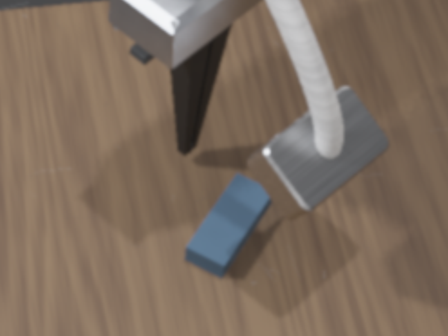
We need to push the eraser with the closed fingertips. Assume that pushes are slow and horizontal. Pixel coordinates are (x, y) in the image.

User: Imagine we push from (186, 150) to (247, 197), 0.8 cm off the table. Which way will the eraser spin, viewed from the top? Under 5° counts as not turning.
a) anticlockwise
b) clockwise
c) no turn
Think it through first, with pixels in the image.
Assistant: In the image, it goes mostly right.
The center of mass is at (229, 225).
The push's line passes above the center of mass.
Pushing right, above the center of mass, turns it clockwise.
Answer: b
